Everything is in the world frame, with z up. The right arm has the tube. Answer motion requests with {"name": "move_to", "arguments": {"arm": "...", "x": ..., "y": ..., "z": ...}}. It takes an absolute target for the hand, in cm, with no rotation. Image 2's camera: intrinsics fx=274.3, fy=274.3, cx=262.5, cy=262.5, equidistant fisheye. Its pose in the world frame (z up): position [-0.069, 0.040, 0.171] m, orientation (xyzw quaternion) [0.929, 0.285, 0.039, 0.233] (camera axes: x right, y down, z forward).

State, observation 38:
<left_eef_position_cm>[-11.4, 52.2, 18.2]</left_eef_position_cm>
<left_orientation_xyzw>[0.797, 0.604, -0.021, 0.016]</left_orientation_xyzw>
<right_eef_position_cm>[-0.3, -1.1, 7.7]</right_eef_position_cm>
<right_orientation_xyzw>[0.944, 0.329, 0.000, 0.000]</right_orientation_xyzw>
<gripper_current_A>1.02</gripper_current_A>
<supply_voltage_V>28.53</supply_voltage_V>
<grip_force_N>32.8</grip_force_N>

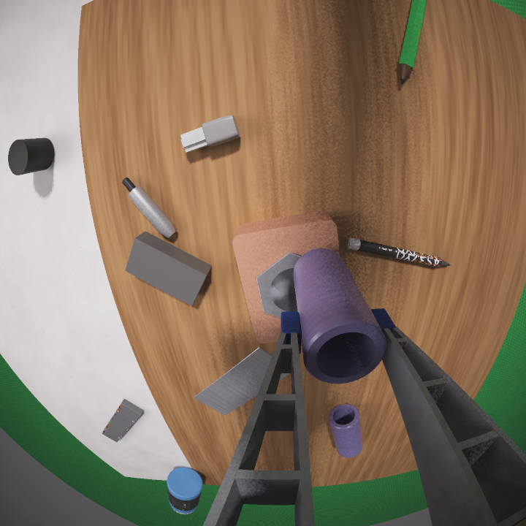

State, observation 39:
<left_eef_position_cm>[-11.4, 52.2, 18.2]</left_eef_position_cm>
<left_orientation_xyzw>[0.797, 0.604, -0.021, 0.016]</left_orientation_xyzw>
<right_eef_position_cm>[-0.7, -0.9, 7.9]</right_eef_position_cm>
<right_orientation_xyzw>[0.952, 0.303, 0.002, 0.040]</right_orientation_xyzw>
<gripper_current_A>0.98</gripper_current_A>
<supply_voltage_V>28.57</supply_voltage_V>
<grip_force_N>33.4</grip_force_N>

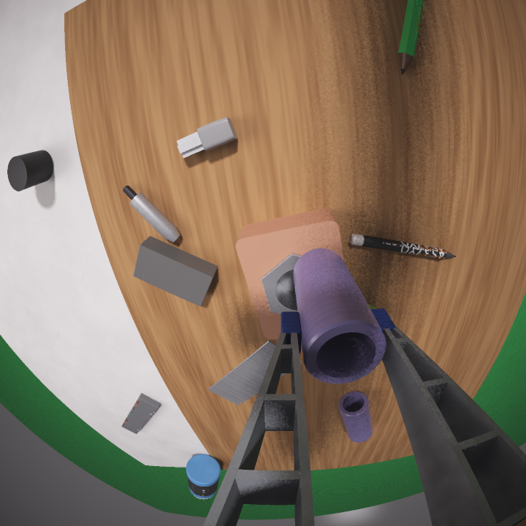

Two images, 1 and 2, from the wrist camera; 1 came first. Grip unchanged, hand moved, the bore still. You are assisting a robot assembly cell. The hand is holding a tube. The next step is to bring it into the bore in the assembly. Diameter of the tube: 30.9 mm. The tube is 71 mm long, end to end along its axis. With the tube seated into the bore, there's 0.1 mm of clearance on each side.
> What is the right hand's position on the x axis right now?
-0.7
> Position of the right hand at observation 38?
[-0.3, -1.1, 7.7]
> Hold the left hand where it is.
{"name": "move_to", "arguments": {"arm": "left", "x": -11.4, "y": 52.2, "z": 18.2}}
